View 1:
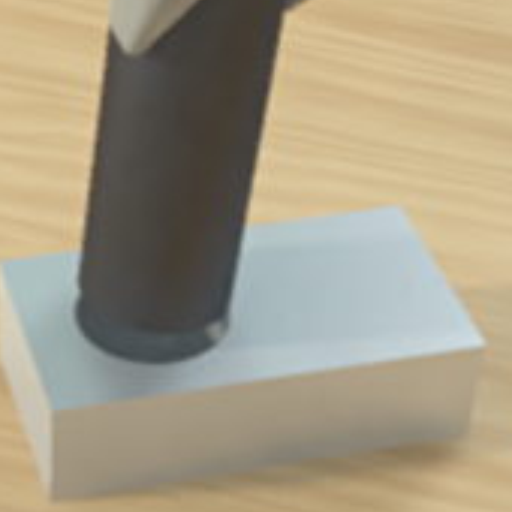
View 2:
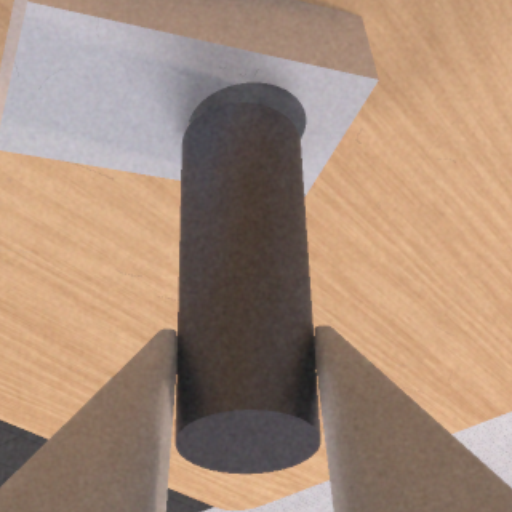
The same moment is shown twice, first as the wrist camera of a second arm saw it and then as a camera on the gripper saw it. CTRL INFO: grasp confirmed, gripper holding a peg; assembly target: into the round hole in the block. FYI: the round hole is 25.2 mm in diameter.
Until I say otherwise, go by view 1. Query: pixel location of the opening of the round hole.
[152, 313]
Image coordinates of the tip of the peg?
[154, 287]
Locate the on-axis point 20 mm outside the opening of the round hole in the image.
[158, 212]
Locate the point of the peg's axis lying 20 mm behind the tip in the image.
[171, 181]
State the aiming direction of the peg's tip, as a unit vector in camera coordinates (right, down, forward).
[-0.10, 0.77, 0.63]
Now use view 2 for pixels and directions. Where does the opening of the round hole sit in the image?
[246, 128]
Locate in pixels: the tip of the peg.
[241, 147]
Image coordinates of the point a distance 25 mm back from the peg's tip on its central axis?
[243, 241]
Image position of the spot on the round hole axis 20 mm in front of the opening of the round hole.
[258, 201]
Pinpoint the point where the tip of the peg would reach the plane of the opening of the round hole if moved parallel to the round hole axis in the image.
[239, 134]
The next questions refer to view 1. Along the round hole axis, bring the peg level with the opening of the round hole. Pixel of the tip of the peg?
[153, 304]
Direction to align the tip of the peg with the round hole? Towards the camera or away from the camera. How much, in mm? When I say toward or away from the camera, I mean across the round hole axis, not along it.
2.3 mm towards
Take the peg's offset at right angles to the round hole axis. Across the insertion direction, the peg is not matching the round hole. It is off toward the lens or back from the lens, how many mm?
Back from the lens, 2.3 mm.
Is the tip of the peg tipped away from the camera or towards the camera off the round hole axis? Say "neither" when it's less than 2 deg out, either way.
towards
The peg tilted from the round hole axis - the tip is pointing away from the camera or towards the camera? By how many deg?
3 deg towards
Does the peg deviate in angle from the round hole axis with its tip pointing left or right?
left
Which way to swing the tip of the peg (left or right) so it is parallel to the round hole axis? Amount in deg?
4 deg right
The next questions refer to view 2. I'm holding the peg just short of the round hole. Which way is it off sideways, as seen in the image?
Left.
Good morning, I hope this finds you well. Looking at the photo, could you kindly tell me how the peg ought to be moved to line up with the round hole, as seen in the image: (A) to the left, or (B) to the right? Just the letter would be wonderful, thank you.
B
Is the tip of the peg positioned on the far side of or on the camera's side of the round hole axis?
far side
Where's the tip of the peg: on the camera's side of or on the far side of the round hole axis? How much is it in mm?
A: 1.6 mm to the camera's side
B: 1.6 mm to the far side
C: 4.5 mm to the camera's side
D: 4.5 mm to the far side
B
